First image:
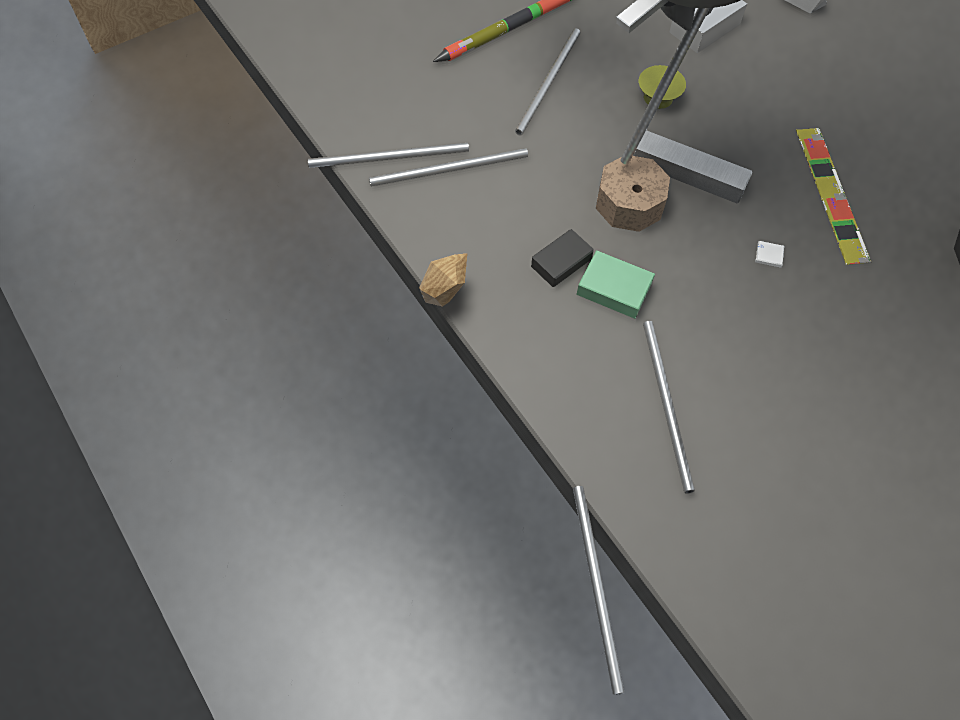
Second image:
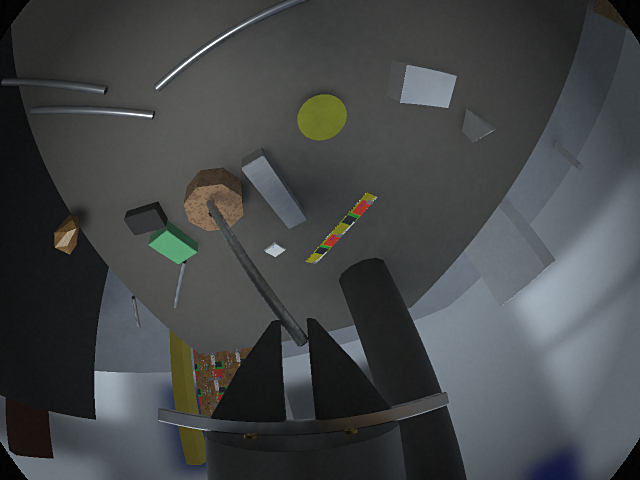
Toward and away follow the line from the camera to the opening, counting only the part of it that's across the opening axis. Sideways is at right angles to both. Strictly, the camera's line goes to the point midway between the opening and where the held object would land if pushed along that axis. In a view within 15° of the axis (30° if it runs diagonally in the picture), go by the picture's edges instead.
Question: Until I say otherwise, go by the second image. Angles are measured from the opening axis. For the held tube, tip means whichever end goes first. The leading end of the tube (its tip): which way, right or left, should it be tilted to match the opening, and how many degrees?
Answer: Right, 20°
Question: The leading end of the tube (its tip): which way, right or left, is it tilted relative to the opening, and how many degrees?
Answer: Left, 20°
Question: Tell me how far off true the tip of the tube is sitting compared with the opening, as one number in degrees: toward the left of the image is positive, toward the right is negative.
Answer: 20°
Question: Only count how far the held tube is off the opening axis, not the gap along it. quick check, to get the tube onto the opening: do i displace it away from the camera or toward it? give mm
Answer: away from the camera, 17 mm
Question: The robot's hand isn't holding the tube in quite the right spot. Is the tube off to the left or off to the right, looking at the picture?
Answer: It's off to the left.
